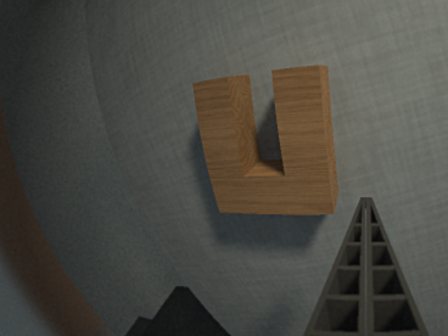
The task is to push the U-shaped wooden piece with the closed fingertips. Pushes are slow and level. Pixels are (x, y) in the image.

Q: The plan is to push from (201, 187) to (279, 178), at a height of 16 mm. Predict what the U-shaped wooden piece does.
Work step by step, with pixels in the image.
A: In the image, it goes mostly right.
The center of mass is at (268, 148).
The push's line passes below the center of mass.
Pushing right, below the center of mass, turns it counterclockwise.
Answer: It slides, and turns counterclockwise by about 20° (seen from above).
